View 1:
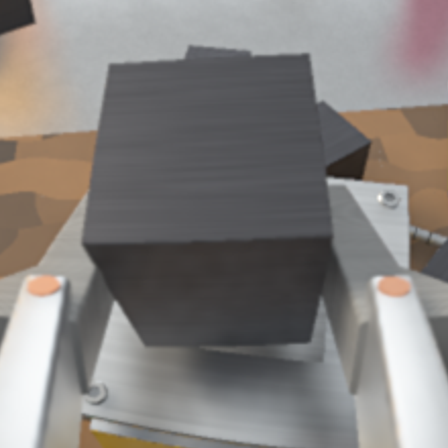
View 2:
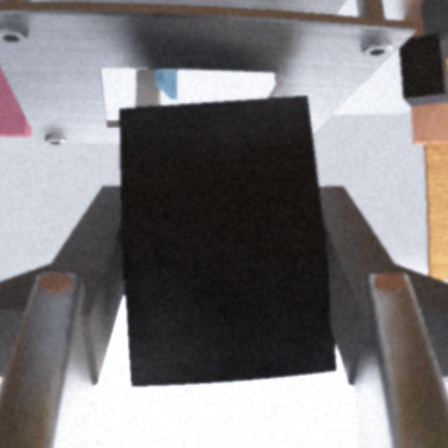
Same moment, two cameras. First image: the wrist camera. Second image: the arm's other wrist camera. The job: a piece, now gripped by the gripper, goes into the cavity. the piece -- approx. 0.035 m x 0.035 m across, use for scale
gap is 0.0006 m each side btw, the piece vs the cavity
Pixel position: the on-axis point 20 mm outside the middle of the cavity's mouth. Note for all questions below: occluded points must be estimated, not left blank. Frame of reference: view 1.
[254, 241]

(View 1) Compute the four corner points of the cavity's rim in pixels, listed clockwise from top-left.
[191, 207], [334, 223], [323, 362], [162, 341]

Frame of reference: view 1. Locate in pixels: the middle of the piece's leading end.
[226, 272]

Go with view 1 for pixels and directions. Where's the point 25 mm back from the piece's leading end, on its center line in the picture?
[218, 218]

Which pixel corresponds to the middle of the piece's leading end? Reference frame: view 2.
[214, 130]

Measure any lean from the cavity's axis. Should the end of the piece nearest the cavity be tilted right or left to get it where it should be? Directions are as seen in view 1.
left

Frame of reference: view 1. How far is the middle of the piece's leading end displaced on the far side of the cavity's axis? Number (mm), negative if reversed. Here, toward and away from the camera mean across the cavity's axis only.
-0.8

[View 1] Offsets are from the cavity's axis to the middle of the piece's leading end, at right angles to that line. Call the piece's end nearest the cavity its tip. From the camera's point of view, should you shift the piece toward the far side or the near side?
The far side

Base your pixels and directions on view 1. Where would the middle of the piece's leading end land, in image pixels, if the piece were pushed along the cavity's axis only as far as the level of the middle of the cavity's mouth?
[227, 284]

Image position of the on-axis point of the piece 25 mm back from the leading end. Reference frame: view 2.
[223, 248]

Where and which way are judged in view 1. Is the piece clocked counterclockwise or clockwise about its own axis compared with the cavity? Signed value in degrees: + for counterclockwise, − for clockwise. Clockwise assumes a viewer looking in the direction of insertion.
9

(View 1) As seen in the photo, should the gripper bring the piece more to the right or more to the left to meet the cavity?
It should bring it more to the right.

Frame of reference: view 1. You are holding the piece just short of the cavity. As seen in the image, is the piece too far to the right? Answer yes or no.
No

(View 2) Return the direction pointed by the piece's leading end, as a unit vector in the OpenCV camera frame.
[-0.08, -0.94, 0.32]

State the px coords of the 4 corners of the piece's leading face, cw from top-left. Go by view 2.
[118, 107], [307, 94], [287, 148], [144, 158]

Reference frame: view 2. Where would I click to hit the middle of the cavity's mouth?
[186, 103]

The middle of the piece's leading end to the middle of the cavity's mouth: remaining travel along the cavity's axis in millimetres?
6.6 mm

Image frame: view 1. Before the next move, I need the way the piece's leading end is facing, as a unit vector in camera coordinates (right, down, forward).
[0.07, 0.62, 0.78]

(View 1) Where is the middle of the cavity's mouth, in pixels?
[253, 281]

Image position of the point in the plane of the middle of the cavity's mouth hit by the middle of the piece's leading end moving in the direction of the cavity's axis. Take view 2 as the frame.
[213, 101]
